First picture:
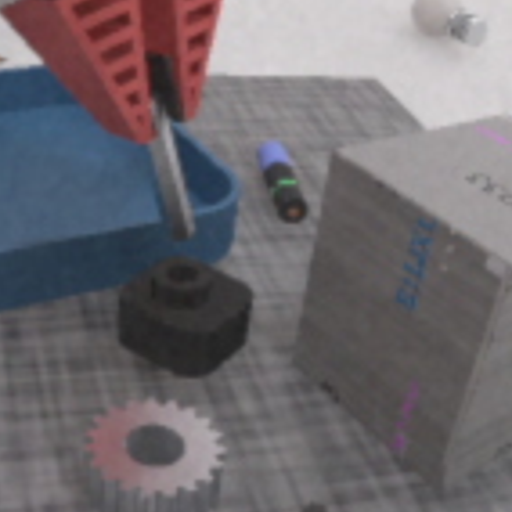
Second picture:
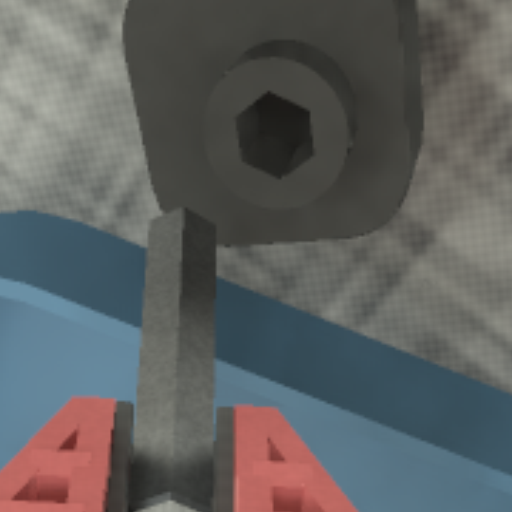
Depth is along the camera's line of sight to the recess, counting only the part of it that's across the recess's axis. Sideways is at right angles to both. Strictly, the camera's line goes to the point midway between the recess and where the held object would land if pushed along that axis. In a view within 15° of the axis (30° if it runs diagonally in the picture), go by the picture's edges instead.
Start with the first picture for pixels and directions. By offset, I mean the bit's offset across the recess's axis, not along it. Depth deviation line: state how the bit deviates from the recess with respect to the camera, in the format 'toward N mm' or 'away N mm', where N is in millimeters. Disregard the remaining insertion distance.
away 14.2 mm

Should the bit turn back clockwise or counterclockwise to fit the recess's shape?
counterclockwise

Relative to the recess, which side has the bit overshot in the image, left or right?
Left

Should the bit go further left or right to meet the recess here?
right

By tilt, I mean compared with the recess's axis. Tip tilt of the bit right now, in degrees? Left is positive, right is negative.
-18°

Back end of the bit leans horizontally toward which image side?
Left

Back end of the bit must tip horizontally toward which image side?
Right
